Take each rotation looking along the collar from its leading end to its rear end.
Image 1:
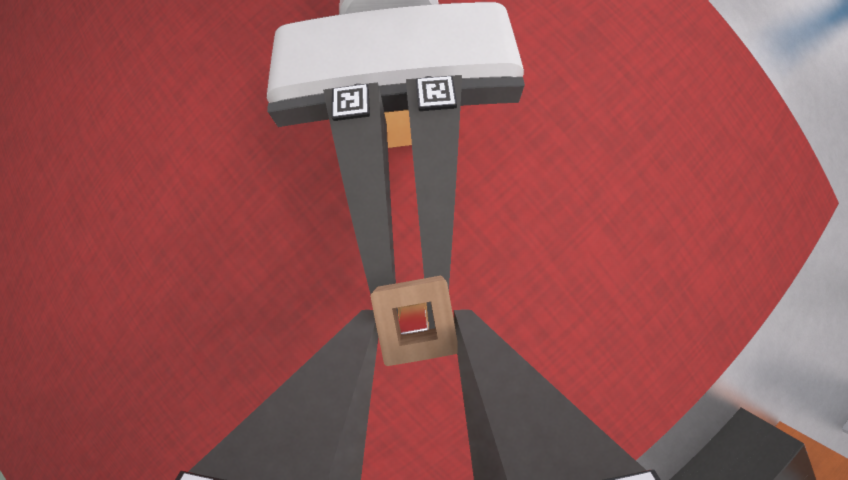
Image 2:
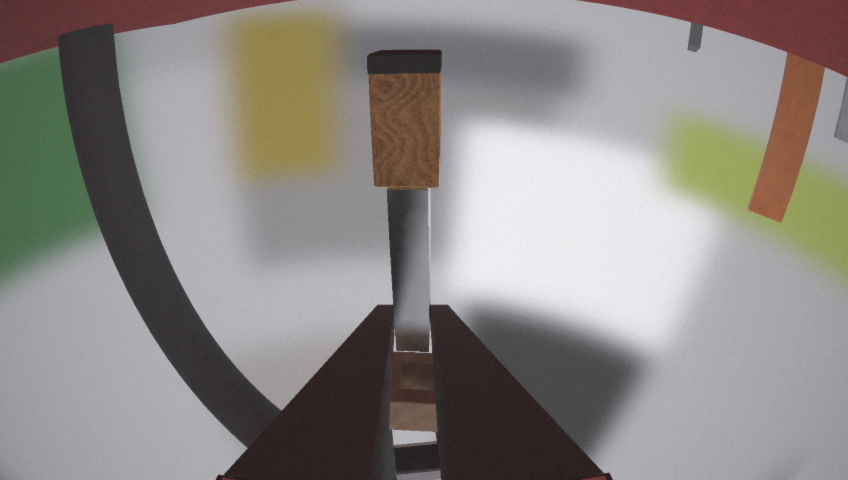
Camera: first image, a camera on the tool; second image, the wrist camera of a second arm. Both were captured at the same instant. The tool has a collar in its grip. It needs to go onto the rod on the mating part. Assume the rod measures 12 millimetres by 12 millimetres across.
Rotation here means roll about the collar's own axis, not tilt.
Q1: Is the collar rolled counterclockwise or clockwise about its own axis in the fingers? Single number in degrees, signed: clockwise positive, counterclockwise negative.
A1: 10
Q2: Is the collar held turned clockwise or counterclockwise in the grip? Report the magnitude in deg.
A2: 10° clockwise
